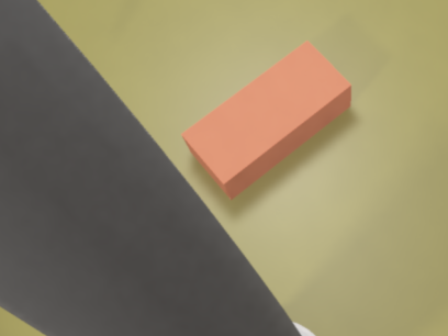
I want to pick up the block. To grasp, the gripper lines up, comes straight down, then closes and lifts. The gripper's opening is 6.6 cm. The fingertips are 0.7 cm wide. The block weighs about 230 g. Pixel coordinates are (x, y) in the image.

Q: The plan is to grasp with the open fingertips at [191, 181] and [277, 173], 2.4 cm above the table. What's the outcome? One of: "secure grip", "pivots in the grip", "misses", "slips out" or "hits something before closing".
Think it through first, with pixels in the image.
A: Way in: clear.
The fingers overlap it by 1.4 cm from their tips.
They meet a corner or a slope.
That's too steep for friction to hold.
Answer: slips out
